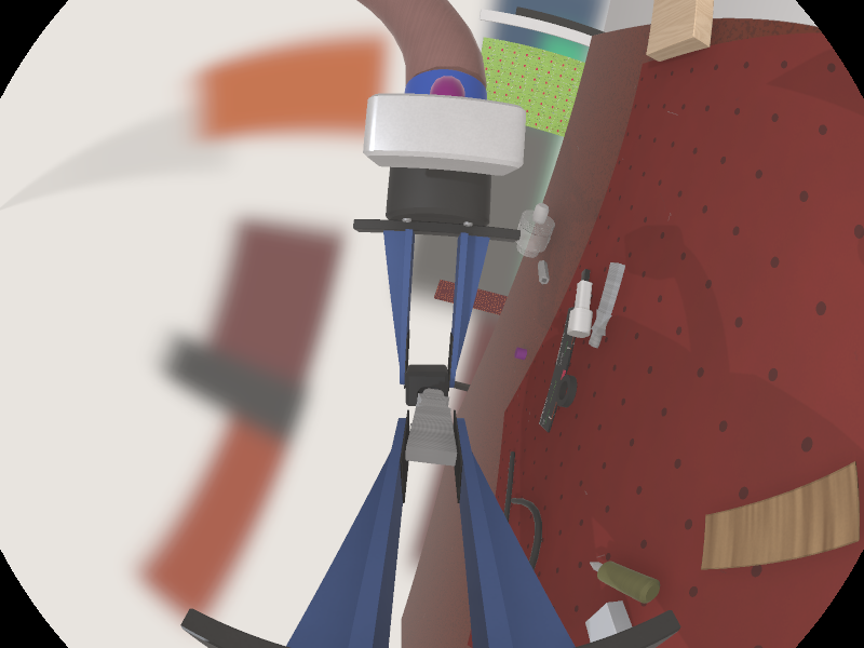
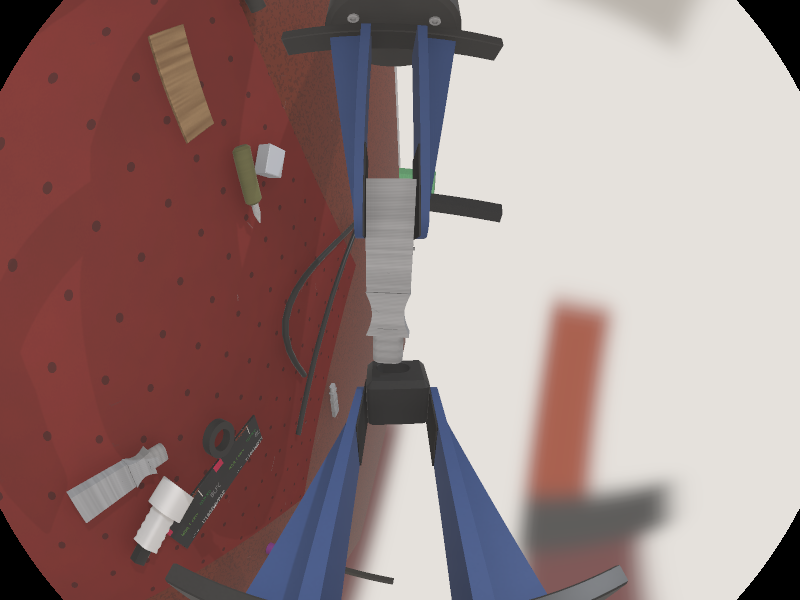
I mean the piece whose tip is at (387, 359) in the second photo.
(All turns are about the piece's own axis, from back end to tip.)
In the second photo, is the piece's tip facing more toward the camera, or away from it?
Away
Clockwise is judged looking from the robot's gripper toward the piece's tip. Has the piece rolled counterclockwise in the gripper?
No
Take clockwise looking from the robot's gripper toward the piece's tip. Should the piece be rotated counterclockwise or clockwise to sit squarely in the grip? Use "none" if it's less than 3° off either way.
Counterclockwise
